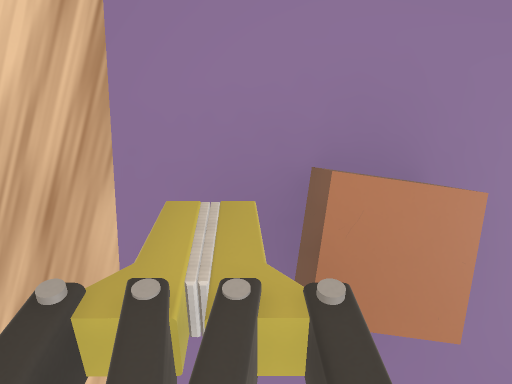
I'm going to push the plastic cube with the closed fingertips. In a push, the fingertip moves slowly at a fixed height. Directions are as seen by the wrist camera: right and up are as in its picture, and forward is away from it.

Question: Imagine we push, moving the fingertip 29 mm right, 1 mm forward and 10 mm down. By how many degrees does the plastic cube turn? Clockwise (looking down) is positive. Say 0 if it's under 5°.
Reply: -33
